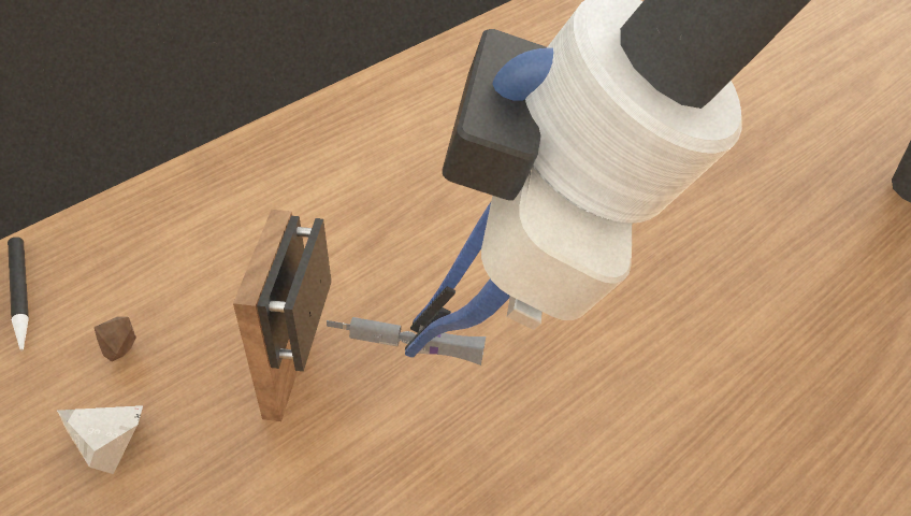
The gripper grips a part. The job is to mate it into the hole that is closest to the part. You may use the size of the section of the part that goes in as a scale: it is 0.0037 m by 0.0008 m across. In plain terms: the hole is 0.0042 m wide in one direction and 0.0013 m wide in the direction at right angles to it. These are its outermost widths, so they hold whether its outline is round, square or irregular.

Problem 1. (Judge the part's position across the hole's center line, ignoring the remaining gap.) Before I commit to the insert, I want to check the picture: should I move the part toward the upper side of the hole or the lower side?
Move it toward the upper side in the picture.
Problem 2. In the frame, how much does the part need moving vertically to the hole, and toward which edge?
4 mm, toward the top edge
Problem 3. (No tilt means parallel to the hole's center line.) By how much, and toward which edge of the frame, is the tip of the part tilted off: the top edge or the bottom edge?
4° toward the top edge
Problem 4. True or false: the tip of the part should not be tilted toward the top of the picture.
True
